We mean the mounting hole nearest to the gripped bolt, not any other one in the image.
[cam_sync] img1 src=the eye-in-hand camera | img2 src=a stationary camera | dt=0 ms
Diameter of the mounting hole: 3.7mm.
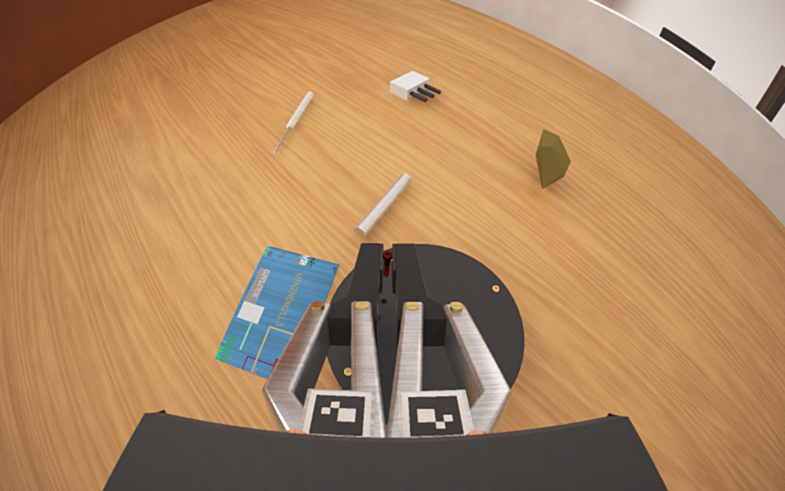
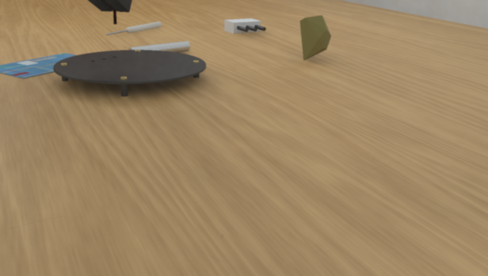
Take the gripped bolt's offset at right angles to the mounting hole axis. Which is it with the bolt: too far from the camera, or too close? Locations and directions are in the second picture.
Too far from the camera, 2.0 mm.
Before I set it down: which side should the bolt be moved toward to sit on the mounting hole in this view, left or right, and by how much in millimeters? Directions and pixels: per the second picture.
Left, 1.8 millimeters
